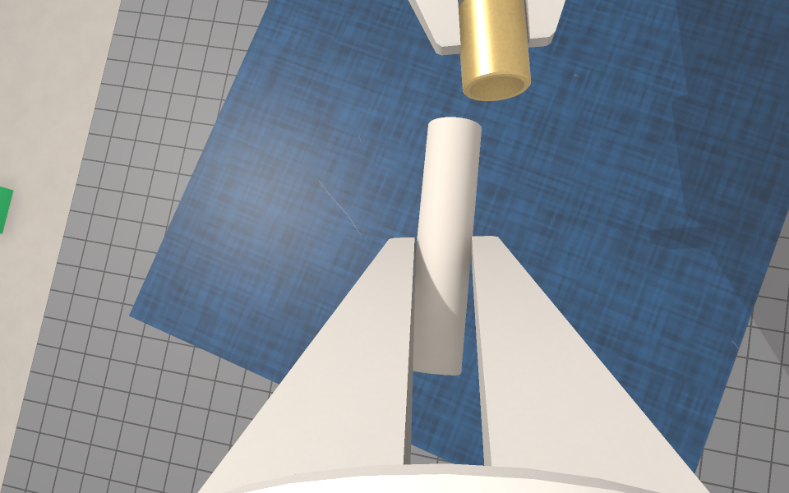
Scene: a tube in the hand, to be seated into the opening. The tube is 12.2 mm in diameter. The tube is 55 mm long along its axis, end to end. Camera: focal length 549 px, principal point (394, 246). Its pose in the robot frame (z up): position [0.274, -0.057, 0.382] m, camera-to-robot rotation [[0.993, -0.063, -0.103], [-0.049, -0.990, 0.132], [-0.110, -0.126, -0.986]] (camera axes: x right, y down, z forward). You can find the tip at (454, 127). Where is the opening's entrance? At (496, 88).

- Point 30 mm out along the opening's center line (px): (506, 215)
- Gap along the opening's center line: 9 mm
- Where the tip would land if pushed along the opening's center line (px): (452, 90)
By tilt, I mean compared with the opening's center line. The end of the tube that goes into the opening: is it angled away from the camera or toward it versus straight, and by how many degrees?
Away from the camera, 1.6°
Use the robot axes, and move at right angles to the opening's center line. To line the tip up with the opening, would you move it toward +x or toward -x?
+x
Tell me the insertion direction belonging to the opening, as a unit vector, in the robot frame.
[0.00, 1.00, -0.01]
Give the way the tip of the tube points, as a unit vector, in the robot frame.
[0.15, 0.99, -0.02]
